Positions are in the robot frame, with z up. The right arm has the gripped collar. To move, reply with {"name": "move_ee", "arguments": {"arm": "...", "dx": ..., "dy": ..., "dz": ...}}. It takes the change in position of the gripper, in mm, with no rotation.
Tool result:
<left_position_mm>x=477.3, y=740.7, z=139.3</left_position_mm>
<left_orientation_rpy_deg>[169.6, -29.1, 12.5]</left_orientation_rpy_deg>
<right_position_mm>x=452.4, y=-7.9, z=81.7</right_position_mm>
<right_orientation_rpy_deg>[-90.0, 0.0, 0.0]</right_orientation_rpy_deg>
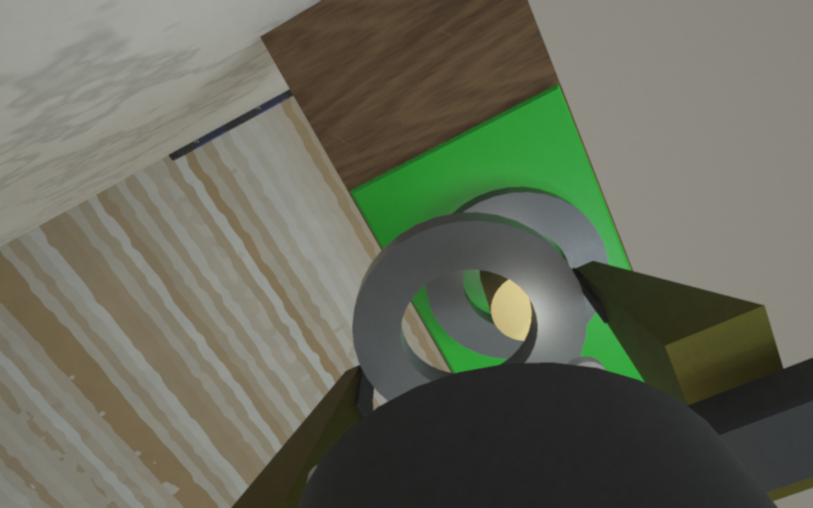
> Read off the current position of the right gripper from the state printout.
x=452.4, y=-7.9, z=81.7
